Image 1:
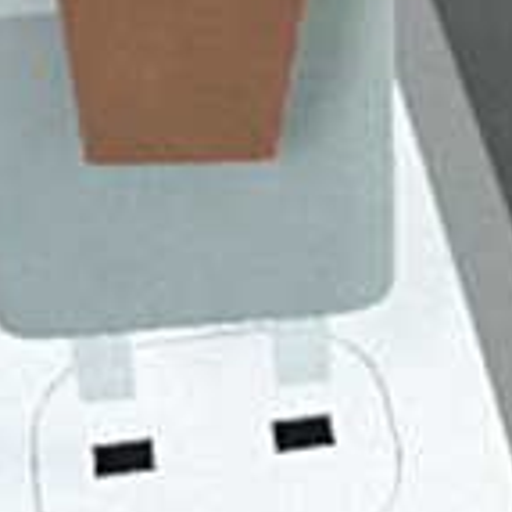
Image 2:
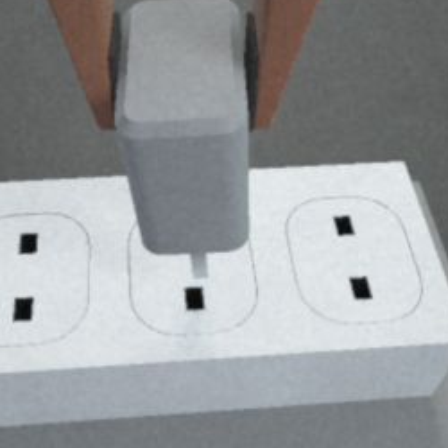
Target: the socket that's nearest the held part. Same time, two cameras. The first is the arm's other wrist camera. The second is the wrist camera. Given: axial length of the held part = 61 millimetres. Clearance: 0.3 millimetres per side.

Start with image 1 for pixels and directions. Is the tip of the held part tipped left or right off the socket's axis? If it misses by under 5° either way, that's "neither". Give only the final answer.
neither
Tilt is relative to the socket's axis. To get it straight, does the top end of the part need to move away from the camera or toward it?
Toward
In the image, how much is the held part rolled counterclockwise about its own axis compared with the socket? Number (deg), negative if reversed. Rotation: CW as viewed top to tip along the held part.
-4
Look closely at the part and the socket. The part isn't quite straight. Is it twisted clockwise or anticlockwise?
clockwise
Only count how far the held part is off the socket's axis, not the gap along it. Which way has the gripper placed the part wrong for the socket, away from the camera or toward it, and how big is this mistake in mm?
Toward the camera, 2.2 mm.
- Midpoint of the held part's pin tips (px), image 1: (205, 384)
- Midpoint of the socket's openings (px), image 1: (213, 445)
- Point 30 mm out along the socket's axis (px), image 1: (194, 276)
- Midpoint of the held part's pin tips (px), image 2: (200, 235)
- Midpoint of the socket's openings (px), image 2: (191, 265)
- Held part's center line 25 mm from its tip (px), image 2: (193, 173)
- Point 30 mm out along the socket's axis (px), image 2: (192, 197)
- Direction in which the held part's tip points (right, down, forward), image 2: [0.08, 0.61, 0.79]
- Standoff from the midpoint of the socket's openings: 14.5 mm
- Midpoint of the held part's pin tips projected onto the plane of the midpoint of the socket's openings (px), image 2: (199, 265)
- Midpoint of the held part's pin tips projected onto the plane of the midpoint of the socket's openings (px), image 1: (214, 460)
